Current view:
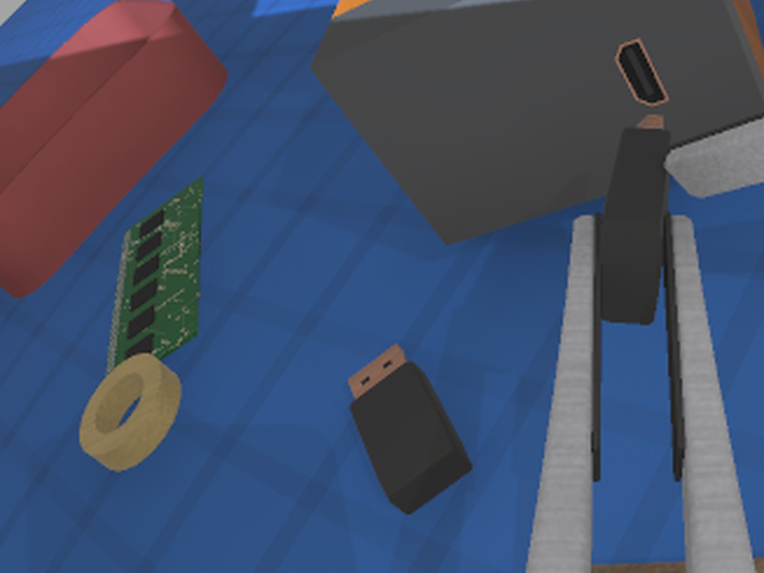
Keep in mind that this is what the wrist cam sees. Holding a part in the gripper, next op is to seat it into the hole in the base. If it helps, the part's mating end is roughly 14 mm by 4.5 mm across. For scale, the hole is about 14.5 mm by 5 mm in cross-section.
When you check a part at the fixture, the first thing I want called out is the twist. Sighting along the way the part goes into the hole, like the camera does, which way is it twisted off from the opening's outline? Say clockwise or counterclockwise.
clockwise

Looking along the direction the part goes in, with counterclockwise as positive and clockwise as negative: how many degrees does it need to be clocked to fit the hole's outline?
23°

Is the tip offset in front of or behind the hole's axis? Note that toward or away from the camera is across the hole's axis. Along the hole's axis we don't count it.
Behind

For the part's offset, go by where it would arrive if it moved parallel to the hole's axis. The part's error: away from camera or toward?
Away from the camera.

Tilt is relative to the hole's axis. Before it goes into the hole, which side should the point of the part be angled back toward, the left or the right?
It should be angled back toward the left.

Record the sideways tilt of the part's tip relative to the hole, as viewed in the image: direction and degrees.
Right, 6°

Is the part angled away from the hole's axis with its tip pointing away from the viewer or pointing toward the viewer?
Away

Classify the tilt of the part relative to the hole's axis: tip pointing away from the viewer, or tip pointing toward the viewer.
Away

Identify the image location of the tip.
[649, 151]

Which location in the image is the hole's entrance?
[640, 74]

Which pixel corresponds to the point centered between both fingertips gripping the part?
[632, 232]

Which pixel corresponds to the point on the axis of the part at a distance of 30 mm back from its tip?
[633, 242]

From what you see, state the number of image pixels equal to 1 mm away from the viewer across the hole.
4.3

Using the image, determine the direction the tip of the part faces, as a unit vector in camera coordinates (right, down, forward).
[0.12, -0.51, 0.85]

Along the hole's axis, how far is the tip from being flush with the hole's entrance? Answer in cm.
2.05 cm

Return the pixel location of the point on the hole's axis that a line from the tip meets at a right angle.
[643, 144]

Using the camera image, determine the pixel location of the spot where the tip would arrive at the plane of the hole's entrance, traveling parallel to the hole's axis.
[645, 82]

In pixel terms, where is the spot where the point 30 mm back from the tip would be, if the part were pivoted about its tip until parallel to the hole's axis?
[655, 282]
